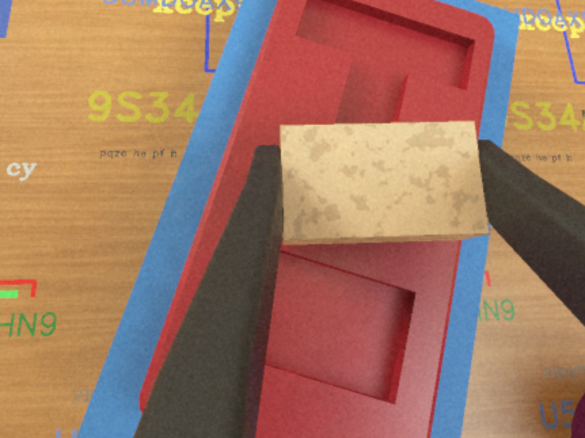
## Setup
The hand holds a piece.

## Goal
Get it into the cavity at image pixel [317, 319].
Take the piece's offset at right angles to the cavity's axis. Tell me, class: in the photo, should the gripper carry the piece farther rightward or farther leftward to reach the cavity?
It should carry it farther leftward.
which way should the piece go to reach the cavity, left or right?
left
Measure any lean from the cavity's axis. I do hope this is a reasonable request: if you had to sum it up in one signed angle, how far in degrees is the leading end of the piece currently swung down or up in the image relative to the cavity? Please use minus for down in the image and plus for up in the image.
+2°
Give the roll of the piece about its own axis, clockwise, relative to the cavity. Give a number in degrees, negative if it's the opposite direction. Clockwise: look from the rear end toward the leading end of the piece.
-18
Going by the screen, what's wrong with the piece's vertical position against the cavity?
It's high
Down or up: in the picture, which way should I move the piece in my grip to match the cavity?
down
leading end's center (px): (368, 192)
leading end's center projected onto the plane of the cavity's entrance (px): (363, 195)
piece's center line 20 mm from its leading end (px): (380, 179)
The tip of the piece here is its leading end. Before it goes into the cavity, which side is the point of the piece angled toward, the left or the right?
It's angled toward the right.
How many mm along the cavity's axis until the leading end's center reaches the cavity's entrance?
Hard to tell when looking along the axis: roughly 0 to 11 mm. A look from the side would help.
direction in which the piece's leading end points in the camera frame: [-0.01, 0.27, 0.96]
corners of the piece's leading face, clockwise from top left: (280, 146), (448, 142), (460, 240), (282, 245)
